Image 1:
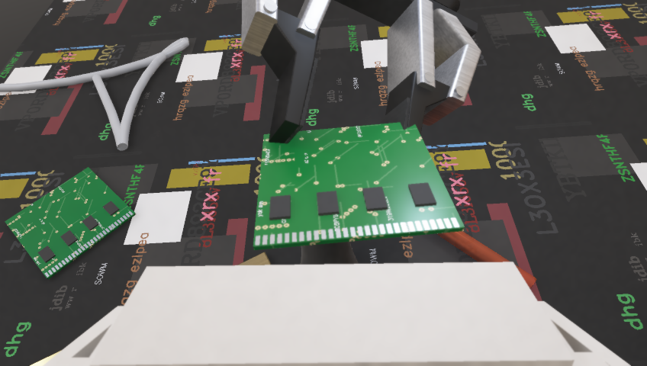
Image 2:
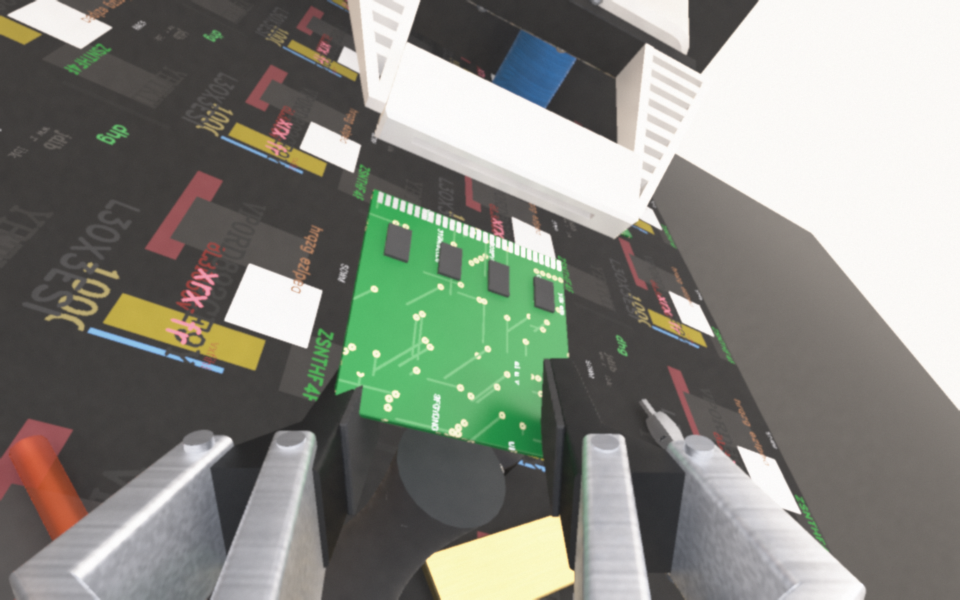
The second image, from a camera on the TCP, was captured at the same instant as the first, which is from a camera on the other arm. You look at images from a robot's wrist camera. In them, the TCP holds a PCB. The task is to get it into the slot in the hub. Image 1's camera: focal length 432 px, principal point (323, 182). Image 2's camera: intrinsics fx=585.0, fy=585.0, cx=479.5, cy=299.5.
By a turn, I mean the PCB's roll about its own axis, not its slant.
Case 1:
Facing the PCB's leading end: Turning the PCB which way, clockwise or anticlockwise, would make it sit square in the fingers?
clockwise
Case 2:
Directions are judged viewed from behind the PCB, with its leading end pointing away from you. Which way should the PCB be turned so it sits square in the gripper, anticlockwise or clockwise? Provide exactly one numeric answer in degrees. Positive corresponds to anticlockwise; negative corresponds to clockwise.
29
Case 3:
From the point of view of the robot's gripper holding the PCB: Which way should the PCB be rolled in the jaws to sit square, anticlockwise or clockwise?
anticlockwise
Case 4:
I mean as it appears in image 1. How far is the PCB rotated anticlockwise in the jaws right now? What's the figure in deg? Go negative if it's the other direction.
29
